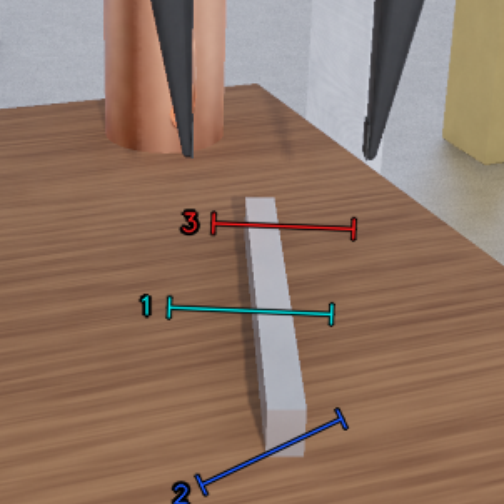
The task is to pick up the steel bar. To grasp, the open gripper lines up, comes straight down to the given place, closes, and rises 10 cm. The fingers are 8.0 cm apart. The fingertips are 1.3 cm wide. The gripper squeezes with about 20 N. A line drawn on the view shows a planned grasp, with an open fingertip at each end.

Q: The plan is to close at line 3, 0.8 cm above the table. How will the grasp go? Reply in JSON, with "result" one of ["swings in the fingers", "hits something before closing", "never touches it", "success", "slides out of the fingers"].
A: {"result": "swings in the fingers"}
